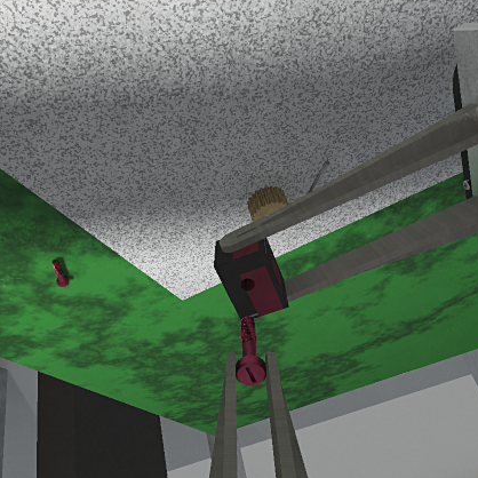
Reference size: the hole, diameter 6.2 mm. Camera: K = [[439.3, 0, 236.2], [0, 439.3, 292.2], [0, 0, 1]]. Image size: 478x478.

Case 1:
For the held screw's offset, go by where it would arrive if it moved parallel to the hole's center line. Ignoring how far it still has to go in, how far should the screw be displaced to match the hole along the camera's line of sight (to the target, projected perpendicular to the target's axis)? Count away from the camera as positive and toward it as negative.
-15.1 mm
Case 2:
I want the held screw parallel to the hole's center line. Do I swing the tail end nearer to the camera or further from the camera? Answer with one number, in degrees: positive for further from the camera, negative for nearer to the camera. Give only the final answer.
+2.4
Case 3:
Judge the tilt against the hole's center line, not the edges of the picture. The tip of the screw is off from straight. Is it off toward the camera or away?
away
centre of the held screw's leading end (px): (247, 321)
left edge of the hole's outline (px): (240, 284)
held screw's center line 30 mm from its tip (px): (250, 367)
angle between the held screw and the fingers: 2.0 deg
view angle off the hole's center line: 32.4 deg
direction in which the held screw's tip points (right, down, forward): [-0.01, -0.51, 0.86]
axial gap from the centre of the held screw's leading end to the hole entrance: 5.5 mm
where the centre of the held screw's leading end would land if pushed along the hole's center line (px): (247, 313)
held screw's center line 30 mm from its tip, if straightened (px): (249, 369)
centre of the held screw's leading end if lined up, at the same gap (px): (248, 291)
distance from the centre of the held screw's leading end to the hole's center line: 15.1 mm
